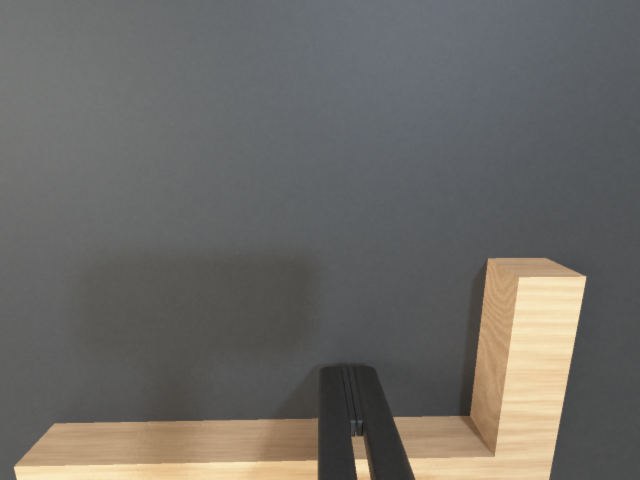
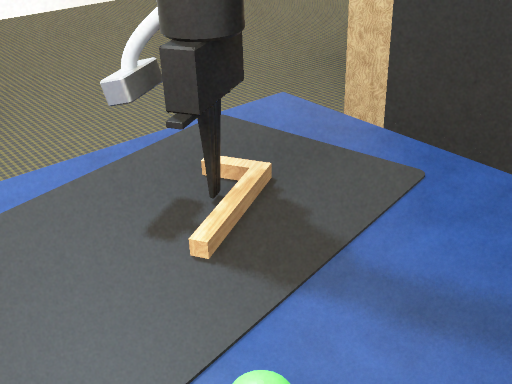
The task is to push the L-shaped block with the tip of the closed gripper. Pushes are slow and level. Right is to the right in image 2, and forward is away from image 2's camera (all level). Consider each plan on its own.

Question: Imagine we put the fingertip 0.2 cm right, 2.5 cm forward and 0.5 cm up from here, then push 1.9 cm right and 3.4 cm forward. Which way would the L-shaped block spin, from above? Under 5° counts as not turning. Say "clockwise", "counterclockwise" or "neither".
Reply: clockwise

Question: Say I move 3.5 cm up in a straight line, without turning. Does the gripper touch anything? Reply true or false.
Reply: false

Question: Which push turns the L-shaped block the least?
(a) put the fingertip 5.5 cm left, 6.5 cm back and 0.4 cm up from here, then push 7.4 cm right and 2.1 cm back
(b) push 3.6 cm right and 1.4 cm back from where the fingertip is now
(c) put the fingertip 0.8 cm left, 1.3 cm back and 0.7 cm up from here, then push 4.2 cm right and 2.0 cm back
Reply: (b)

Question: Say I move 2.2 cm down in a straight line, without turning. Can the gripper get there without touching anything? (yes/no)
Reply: no

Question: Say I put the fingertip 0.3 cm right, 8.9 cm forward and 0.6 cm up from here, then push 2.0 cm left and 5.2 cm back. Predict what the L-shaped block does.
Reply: It slides, and turns counterclockwise by about 15° (seen from above).

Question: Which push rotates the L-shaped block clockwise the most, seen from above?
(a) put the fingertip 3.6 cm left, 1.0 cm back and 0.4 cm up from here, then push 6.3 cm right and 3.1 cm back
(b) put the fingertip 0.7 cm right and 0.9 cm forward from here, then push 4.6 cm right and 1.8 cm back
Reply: (b)
